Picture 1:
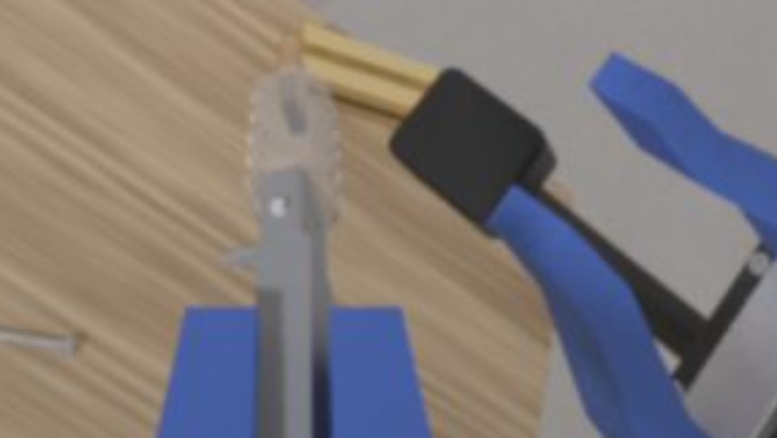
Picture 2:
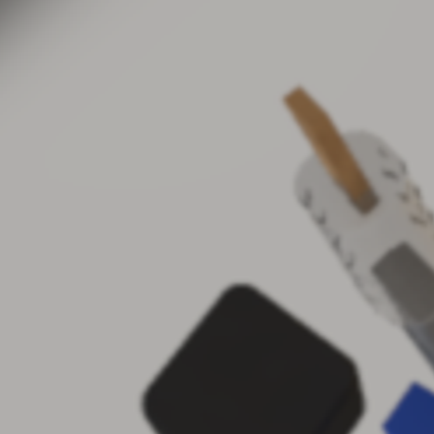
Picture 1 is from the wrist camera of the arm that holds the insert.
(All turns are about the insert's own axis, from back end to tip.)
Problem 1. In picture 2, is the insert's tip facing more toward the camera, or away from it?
toward

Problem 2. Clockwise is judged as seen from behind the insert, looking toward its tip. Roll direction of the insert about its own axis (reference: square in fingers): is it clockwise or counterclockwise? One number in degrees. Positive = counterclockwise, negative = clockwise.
17
